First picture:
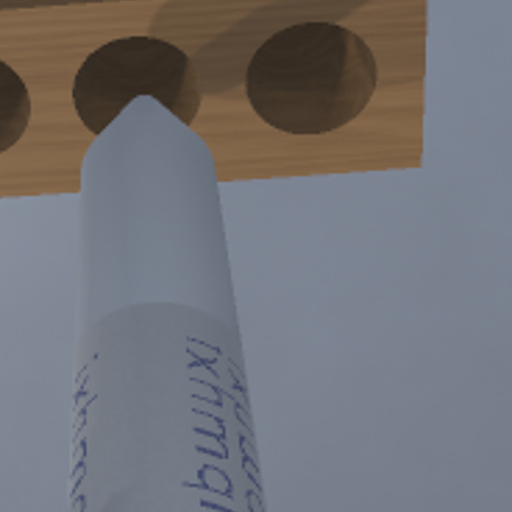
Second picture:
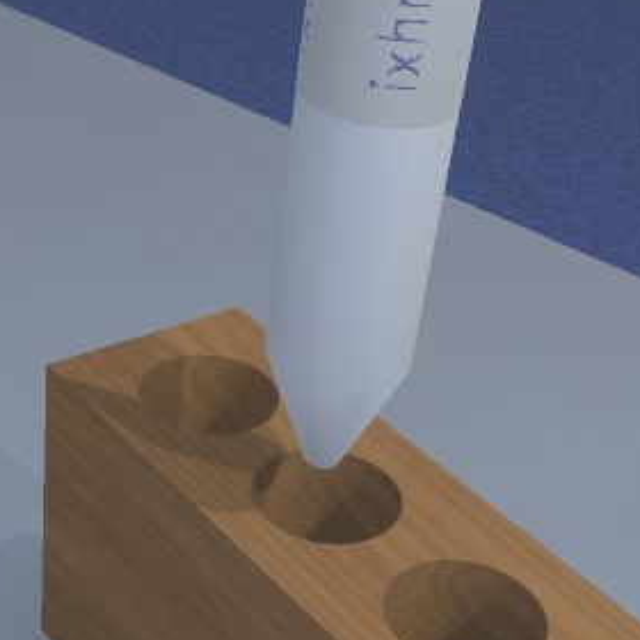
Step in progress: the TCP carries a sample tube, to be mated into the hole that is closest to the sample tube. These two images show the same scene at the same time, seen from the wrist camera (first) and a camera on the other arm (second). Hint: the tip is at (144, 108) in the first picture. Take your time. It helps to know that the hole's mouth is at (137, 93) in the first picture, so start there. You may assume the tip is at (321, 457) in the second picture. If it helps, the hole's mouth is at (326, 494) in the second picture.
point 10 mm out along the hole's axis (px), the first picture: (139, 122)
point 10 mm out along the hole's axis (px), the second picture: (334, 445)
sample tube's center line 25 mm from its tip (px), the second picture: (342, 325)
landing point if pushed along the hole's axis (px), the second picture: (316, 493)
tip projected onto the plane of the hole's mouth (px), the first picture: (142, 87)
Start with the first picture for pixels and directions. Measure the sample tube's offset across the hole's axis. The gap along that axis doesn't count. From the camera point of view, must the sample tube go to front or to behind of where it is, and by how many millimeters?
To behind, 1.3 mm
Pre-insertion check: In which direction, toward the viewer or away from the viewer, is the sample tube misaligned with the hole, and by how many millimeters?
Toward the viewer, 1.3 mm
